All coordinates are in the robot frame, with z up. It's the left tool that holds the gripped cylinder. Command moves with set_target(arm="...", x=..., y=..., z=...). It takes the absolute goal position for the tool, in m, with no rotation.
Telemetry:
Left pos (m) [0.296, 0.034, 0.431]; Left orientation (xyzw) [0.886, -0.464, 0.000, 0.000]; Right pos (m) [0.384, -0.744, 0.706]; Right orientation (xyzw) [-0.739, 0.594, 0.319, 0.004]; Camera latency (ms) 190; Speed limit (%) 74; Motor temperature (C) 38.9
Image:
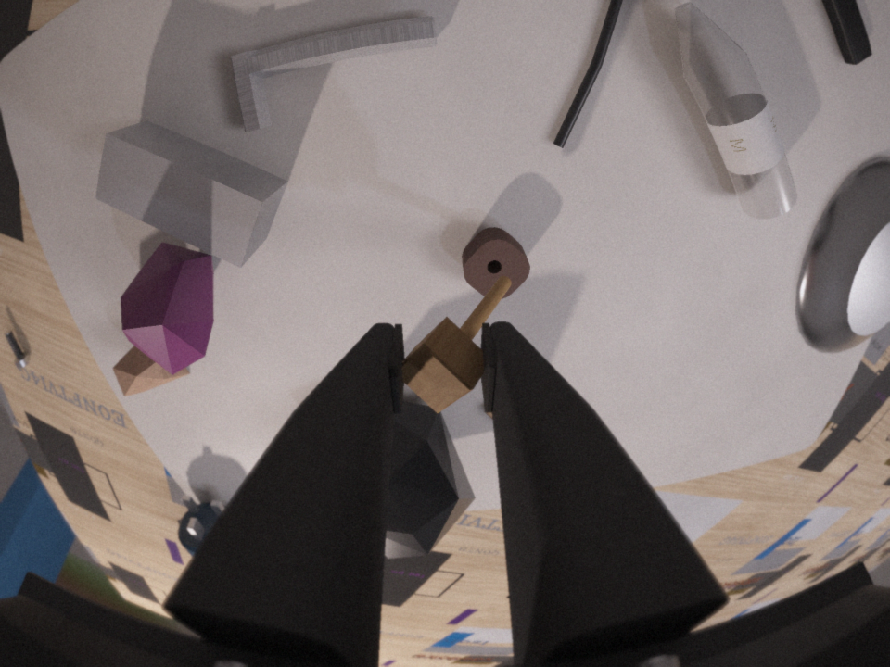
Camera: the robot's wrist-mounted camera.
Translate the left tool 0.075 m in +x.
set_target(arm="left", x=0.371, y=0.034, z=0.431)
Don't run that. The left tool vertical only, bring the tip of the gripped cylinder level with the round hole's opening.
set_target(arm="left", x=0.296, y=0.034, z=0.421)
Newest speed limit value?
74%
